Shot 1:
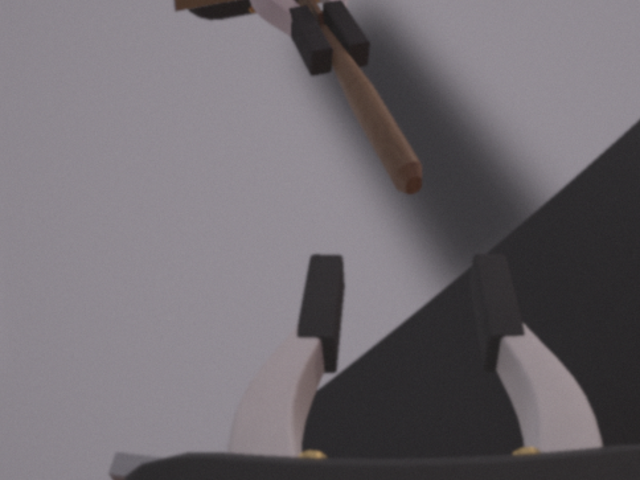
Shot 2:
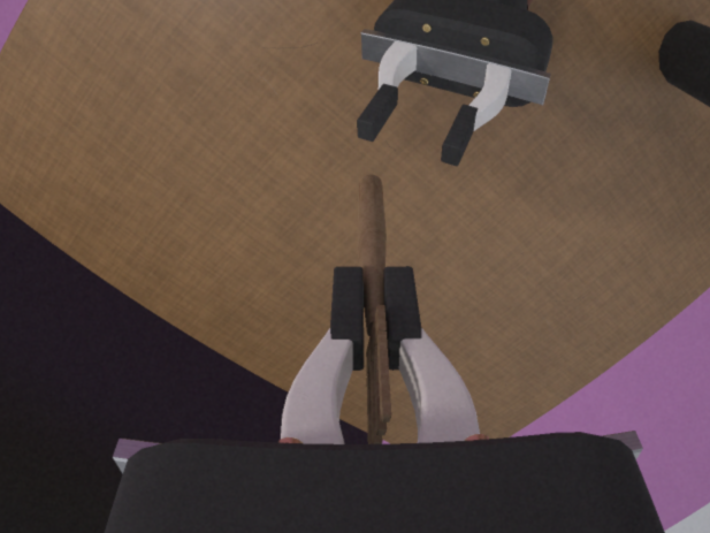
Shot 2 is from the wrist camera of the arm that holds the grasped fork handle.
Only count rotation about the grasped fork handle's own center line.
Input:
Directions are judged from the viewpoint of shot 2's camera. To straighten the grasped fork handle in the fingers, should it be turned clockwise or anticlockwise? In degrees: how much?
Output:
9° anticlockwise
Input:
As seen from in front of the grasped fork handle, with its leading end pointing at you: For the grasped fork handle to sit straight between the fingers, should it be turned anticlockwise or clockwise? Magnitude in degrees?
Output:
9° clockwise
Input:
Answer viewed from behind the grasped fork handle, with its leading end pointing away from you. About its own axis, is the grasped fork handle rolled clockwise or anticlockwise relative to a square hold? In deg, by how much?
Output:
9° clockwise
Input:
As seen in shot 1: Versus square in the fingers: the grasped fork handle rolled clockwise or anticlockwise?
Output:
anticlockwise
